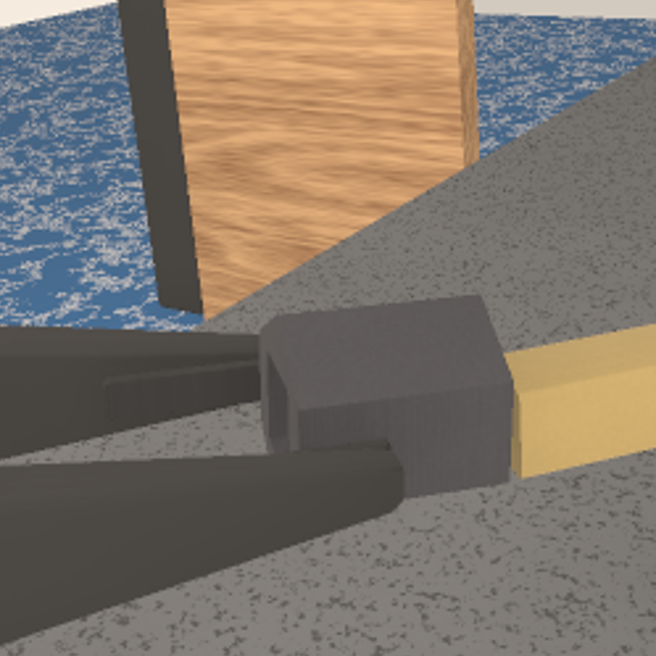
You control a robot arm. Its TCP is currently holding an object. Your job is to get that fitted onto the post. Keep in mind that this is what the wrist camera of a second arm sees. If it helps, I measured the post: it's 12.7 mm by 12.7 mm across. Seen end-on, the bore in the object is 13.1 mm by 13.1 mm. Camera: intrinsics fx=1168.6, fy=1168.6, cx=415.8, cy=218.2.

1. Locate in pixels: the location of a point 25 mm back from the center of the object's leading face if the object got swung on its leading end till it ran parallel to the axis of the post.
(292,429)

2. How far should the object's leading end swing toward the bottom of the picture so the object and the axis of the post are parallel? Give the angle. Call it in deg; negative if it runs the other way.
-4

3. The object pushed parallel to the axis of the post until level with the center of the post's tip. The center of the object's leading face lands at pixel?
(502,386)

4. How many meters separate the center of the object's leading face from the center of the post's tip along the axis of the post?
0.003 m

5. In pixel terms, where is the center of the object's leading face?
(478,391)

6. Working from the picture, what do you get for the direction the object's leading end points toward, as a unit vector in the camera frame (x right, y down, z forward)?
[0.95, -0.08, 0.30]

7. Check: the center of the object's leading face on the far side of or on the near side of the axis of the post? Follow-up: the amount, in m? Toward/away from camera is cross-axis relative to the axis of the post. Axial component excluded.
near side, 0.003 m

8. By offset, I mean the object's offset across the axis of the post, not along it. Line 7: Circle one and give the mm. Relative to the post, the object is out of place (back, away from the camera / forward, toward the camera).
Forward, toward the camera, 3 mm

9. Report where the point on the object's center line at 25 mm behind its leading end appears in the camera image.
(291,415)

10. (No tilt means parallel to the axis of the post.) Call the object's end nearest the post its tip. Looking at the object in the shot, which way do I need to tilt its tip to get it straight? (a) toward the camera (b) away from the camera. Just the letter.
a

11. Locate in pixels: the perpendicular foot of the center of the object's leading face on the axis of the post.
(478,421)

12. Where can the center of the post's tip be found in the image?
(502,416)
